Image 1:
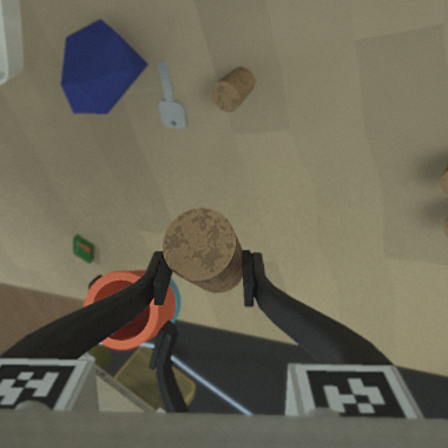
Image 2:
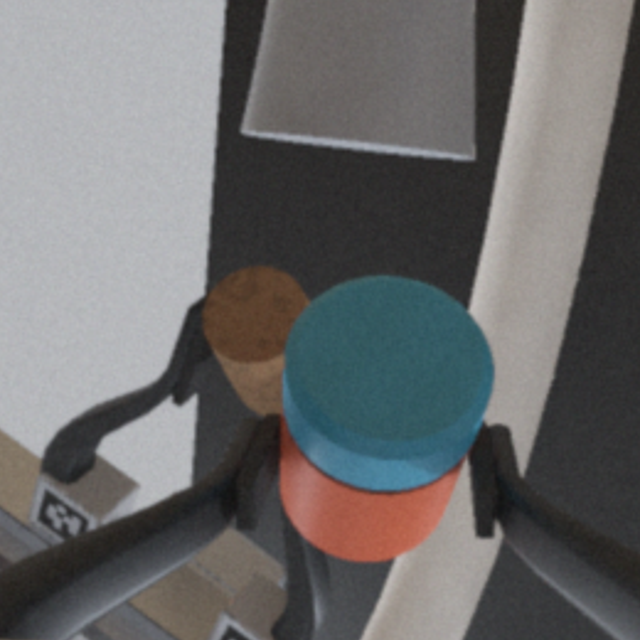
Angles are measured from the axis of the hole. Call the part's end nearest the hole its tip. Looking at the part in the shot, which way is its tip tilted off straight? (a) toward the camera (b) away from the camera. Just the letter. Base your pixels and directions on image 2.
a
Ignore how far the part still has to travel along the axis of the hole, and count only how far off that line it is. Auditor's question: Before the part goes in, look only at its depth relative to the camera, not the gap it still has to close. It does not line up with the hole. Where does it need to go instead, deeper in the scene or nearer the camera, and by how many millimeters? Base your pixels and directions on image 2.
Nearer the camera, 29 mm
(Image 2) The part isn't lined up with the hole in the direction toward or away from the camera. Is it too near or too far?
Too far
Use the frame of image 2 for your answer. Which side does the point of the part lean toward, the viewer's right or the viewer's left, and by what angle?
The viewer's left, 12.3°
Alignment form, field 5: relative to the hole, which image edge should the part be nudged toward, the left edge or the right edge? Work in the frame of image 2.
Right edge
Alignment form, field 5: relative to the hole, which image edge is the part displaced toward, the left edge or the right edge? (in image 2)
Left edge
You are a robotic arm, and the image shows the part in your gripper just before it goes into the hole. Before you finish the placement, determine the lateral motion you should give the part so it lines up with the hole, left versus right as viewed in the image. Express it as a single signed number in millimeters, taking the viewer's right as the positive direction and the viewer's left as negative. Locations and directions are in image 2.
+19 mm
